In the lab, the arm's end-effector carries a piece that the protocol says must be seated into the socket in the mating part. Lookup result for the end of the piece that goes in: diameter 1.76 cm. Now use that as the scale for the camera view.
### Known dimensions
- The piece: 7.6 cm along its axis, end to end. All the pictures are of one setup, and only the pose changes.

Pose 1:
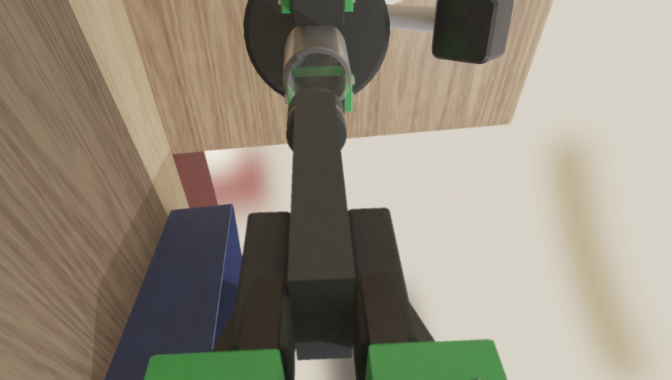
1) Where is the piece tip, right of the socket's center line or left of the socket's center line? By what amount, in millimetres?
Left, 0.9 mm
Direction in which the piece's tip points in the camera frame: [-0.05, -0.64, 0.76]
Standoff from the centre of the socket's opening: 11.7 mm

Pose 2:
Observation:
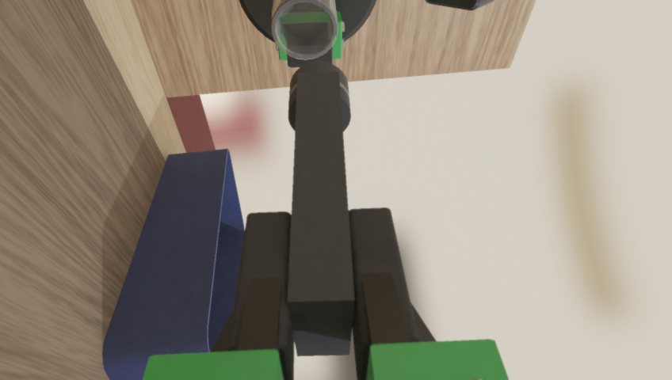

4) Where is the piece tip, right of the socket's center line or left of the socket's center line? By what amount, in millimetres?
Right, 4.1 mm
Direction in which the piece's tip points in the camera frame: [-0.03, -0.76, 0.65]
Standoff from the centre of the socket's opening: 27.6 mm
